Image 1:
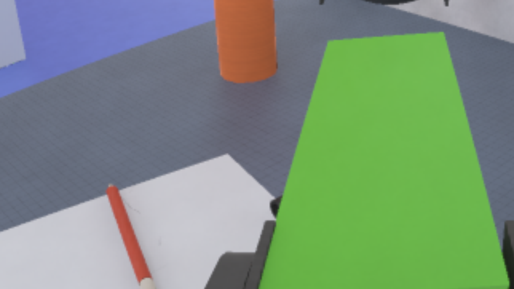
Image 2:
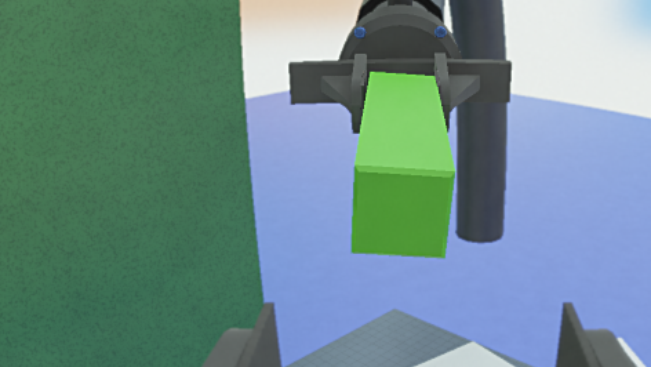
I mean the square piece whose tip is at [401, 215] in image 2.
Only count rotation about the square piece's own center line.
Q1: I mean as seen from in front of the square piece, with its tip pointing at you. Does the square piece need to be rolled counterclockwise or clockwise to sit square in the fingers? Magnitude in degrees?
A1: counterclockwise, 4°
